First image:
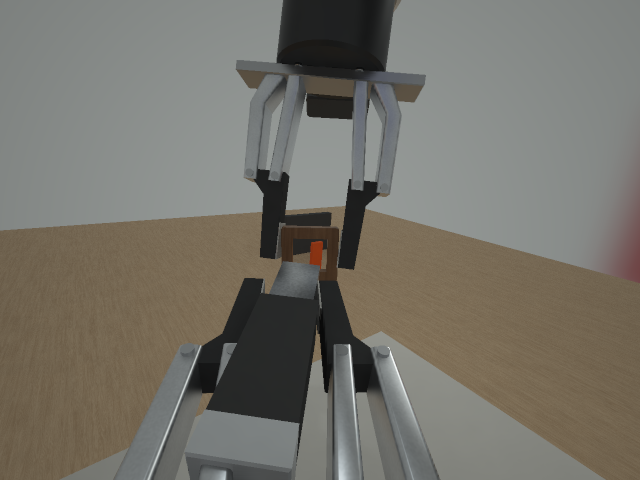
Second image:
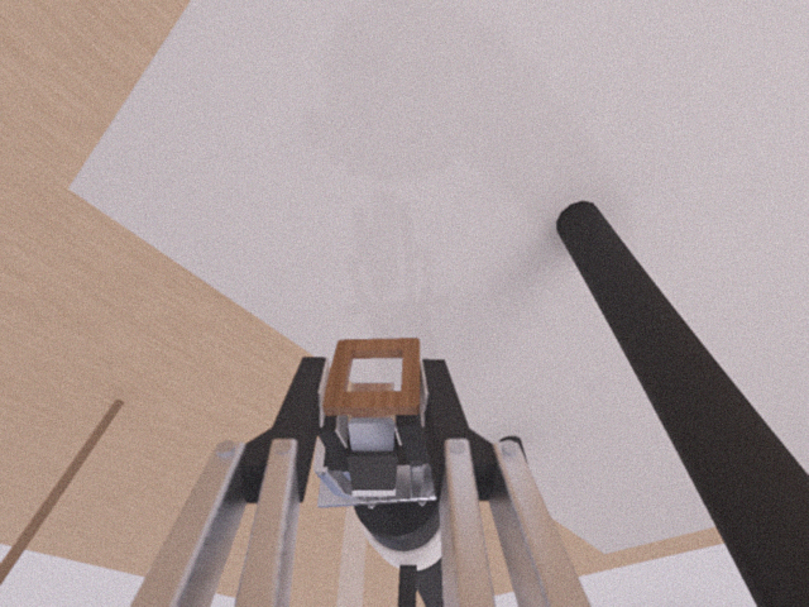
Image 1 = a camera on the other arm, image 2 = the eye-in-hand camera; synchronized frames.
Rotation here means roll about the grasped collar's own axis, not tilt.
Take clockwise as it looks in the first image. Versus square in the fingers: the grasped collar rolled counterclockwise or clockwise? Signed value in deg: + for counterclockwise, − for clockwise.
+4
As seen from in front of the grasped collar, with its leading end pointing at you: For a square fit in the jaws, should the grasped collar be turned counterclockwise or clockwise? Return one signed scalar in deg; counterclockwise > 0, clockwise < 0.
-4
